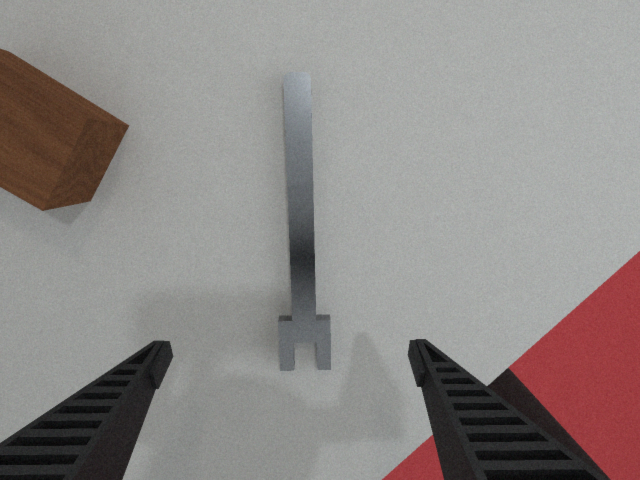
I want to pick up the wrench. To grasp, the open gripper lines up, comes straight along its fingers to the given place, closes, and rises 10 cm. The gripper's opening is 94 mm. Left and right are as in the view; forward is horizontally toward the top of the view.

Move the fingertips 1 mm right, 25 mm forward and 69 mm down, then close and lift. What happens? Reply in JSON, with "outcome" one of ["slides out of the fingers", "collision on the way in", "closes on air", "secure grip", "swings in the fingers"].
{"outcome": "secure grip"}
